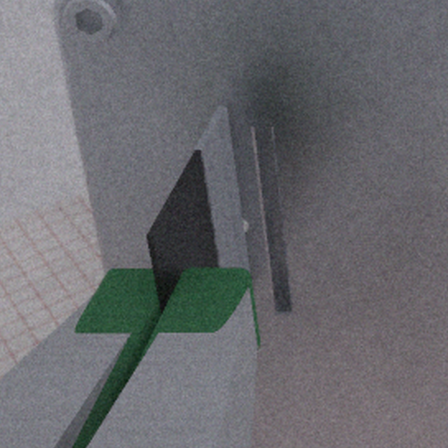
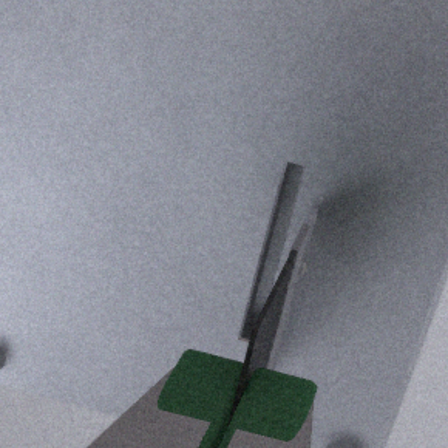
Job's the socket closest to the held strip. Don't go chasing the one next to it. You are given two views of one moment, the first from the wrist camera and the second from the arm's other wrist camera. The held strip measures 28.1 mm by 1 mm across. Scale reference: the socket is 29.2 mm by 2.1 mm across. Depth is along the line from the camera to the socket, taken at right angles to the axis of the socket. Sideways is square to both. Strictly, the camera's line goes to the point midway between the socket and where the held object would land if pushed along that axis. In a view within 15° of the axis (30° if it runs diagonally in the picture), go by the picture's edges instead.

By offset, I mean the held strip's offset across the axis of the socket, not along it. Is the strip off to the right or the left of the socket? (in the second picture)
It's off to the right.

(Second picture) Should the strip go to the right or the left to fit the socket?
It should go to the left.

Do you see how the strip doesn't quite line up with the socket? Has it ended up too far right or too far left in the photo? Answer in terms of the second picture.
It's ended up too far right.

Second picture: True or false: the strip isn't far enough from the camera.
False

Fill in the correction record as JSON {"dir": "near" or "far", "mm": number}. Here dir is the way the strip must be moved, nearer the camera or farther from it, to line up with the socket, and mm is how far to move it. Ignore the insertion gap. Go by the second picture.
{"dir": "near", "mm": 3}
